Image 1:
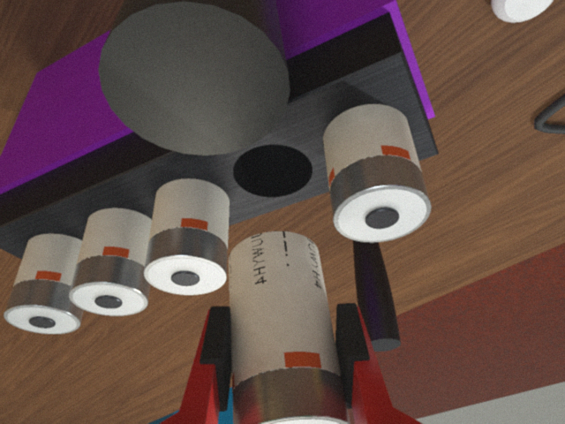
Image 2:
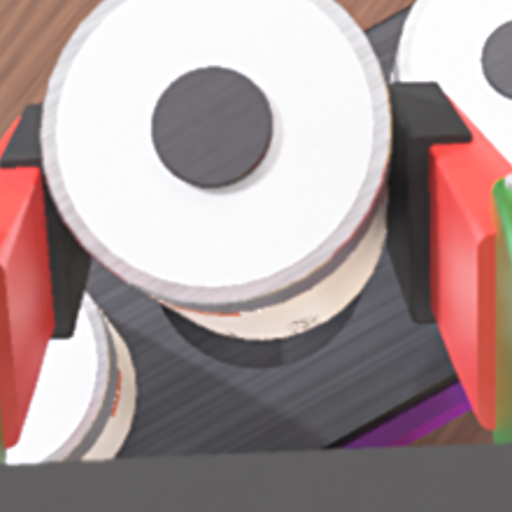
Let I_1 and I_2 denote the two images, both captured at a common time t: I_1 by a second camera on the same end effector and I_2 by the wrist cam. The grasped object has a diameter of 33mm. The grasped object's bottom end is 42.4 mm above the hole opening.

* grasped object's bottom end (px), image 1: (273, 258)
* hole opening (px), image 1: (272, 172)
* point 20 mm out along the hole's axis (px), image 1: (274, 210)
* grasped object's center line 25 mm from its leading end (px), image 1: (280, 320)
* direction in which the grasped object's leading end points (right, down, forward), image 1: [-0.09, -0.76, 0.64]
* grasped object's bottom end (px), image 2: (259, 213)
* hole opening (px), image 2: (258, 262)
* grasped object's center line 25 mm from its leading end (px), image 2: (243, 185)
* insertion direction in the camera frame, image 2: [0.11, 0.17, 0.98]
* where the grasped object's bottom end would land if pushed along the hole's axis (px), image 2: (262, 269)
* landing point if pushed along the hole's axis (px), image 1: (271, 171)
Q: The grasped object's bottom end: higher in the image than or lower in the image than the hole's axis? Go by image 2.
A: lower
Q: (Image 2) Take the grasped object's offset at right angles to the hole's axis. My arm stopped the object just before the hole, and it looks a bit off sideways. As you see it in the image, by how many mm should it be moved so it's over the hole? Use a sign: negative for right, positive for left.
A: +1 mm
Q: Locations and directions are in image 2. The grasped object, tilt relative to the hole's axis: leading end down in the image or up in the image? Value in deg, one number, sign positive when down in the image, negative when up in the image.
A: -4
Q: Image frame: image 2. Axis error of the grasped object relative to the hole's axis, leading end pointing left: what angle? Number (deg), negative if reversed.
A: -4
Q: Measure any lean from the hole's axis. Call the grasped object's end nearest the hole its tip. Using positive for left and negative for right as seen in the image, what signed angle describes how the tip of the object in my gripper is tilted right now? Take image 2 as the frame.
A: -4°
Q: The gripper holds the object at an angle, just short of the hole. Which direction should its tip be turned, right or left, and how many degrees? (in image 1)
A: Right, 4 degrees
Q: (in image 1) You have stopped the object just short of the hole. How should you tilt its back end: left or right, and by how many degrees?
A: Left, 4°
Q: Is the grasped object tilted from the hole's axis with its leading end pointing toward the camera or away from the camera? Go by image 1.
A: away
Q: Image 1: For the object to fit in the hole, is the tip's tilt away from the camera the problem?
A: Yes
